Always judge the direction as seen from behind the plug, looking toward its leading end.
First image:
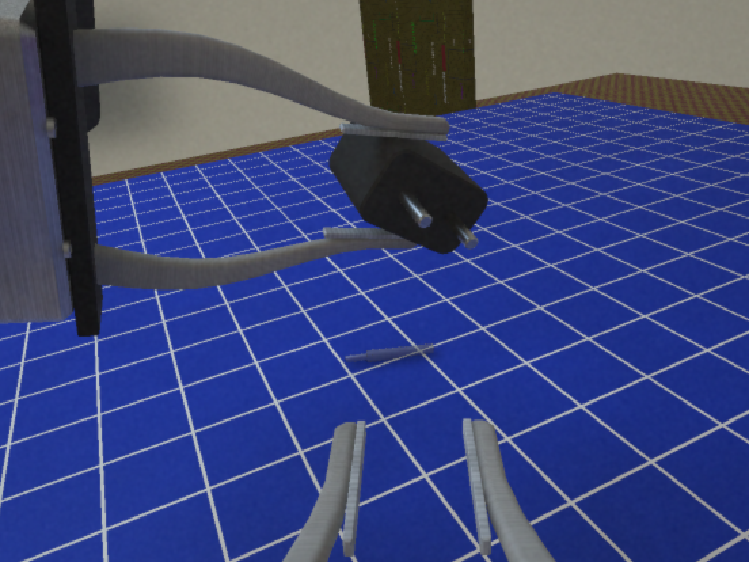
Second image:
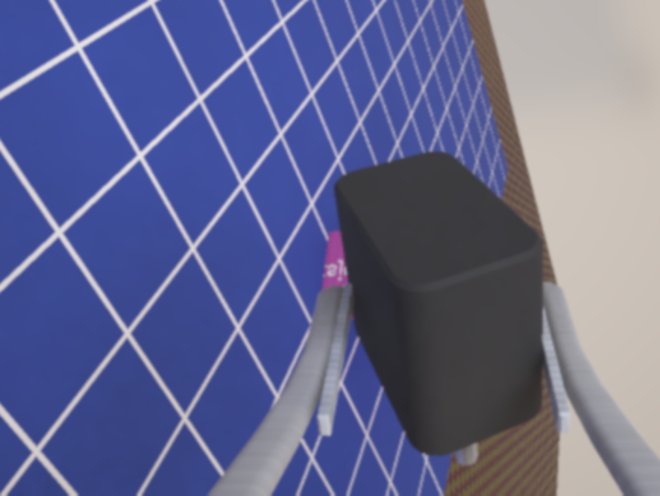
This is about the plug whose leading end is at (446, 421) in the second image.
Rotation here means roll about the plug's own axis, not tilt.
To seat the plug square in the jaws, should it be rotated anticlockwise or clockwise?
clockwise
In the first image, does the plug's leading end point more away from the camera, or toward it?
toward
